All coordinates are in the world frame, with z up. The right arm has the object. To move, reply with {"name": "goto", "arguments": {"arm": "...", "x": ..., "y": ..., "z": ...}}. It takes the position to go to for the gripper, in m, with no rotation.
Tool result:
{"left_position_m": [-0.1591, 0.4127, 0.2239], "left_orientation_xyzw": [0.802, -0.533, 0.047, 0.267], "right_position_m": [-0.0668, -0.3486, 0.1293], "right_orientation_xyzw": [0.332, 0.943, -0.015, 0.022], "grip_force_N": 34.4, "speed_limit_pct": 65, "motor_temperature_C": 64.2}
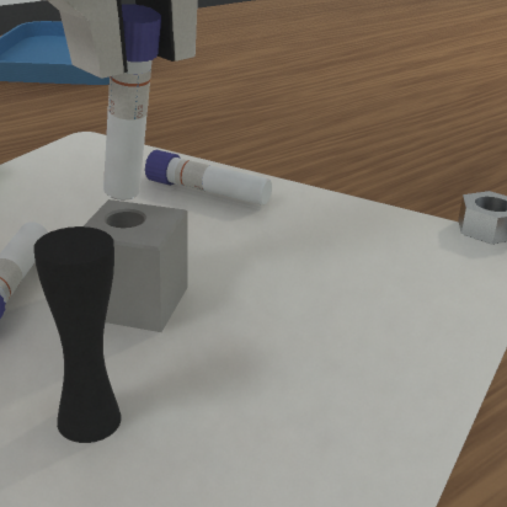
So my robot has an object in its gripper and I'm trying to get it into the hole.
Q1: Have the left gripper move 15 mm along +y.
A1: {"name": "goto", "arguments": {"arm": "left", "x": -0.1591, "y": 0.4277, "z": 0.2239}}

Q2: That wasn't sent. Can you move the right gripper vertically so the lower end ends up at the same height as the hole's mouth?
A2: {"name": "goto", "arguments": {"arm": "right", "x": -0.0668, "y": -0.3486, "z": 0.1191}}
